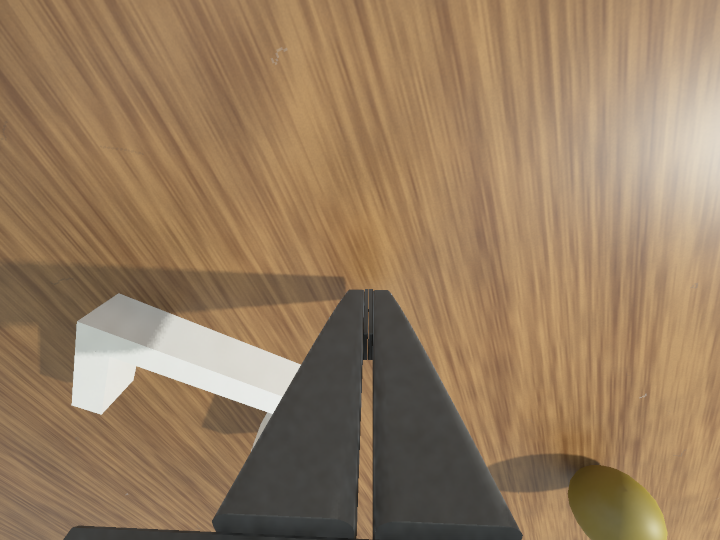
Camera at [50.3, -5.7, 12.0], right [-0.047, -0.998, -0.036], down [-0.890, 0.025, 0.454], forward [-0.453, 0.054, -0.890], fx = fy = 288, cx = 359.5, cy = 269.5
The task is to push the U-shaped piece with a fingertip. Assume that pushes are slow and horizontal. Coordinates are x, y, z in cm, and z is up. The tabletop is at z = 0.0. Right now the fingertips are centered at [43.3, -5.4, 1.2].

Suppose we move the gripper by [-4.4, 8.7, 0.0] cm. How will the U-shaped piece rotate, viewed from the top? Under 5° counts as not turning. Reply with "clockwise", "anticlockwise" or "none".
none

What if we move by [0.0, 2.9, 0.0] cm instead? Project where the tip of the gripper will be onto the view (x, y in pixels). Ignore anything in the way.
[304, 301]

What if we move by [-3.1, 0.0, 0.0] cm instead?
[370, 353]

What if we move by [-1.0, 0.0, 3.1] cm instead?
[368, 368]

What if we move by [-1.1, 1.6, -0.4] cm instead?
[335, 317]
